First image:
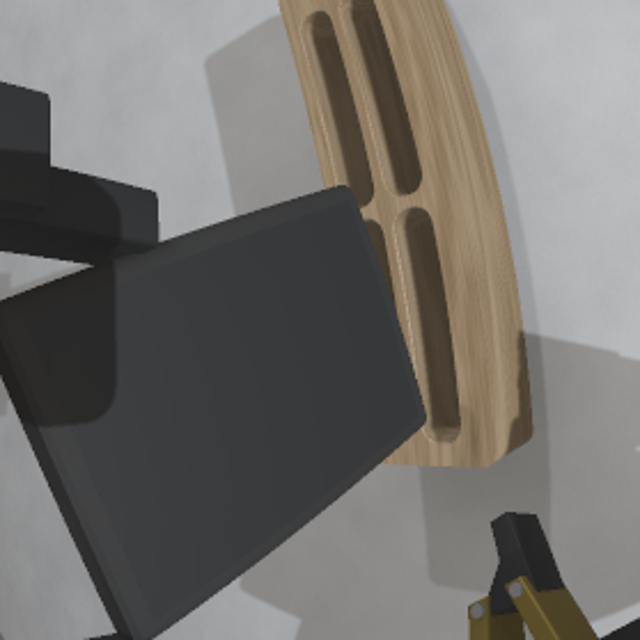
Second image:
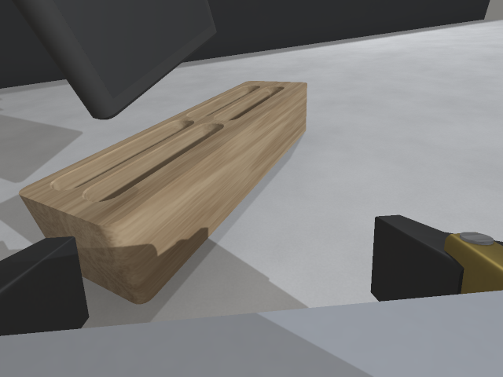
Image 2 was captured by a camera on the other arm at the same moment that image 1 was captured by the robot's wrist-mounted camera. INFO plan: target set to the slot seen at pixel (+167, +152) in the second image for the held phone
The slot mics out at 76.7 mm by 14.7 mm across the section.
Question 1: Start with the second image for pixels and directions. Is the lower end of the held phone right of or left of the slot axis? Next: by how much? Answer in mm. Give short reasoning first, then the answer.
Leading end at [166, 69], slot at [167, 152]
Gap along the axis ≈ 32.6 mm
Pushed straight in, it lands at [183, 147]
Its miss has a component of 17.4 px right
Scale that way ≈ 2.34 px/mm
Offset = 17.4 / 2.34 = 7.4 mm
Final answer: 7.4 mm right
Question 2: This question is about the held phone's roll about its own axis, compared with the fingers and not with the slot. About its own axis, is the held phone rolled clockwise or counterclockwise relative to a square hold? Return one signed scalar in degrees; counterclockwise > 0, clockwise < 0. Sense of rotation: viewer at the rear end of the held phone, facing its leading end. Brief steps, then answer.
Across its leading end, its midline runs from [159, 70] to [174, 69]
Square in the fingers, that would run from [159, 70] to [174, 68]
So it's rolled about 1° clockwise
Final answer: -1
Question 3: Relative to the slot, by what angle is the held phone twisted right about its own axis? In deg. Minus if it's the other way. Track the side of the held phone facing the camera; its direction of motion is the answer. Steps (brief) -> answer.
Across its leading end, its midline runs from [159, 70] to [174, 69]
Matched to the slot, that would run from [159, 69] to [173, 69]
So it's rolled about 2° right
Final answer: 2
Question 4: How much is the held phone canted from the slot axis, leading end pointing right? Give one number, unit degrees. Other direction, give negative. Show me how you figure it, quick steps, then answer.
Leading end at [166, 69]
20 mm back along its center line: [141, 11]
If it were straight, that would be at [153, 8]
The difference has a component of 12.5 px left
At about 3.03 px/mm, that's 12.5 / 3.03 = 4.1 mm
Its rear end leans asin(4.1 / 20) = 12° that way, so its leading end points right
Final answer: 12
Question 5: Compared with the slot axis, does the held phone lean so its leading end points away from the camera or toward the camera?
Away
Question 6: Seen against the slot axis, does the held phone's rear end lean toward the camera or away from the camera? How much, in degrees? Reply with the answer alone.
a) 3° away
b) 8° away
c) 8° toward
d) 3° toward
c
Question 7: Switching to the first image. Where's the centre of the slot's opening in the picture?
[429, 325]
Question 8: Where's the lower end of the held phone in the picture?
[382, 308]
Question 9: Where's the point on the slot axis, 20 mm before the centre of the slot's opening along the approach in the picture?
[397, 329]
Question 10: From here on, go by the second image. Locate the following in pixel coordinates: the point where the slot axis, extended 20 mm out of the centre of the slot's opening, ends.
[155, 106]
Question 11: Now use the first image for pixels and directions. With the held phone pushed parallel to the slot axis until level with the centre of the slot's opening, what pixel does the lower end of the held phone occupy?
[436, 303]
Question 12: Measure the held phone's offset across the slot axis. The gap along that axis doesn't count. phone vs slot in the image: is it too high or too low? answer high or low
high
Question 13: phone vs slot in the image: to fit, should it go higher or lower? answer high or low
low
